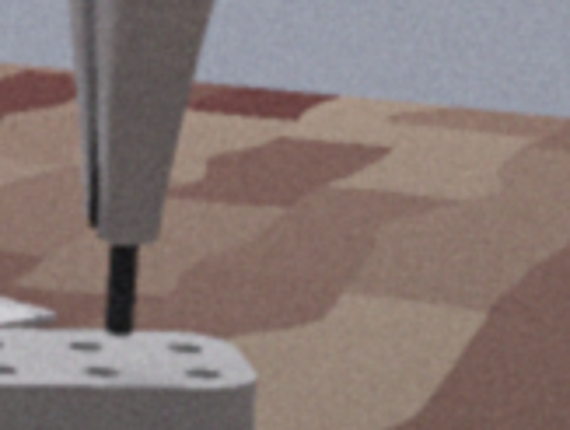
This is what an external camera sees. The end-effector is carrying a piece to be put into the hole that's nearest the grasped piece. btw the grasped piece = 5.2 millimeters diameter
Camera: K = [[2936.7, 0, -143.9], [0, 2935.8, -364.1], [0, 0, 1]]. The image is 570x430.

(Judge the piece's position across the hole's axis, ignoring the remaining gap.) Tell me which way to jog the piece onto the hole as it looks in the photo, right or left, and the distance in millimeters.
Left, 2.8 millimeters
